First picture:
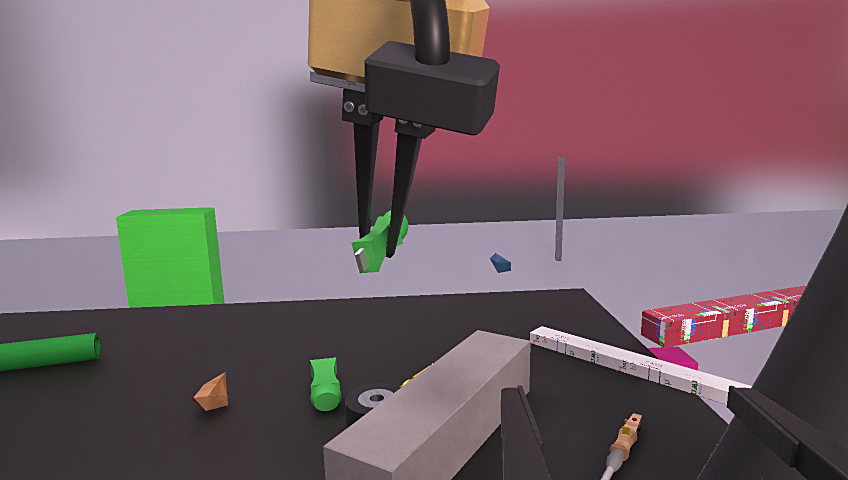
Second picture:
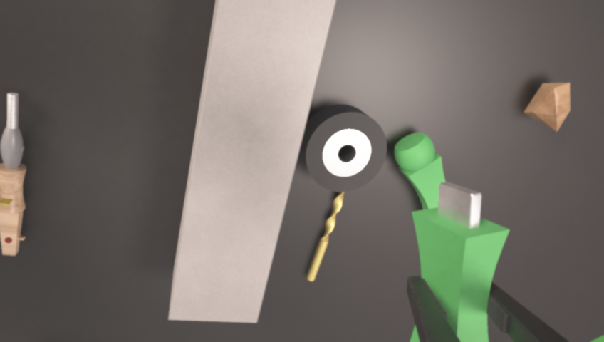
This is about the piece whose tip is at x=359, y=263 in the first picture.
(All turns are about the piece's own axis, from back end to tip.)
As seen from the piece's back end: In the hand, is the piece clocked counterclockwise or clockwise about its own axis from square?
clockwise
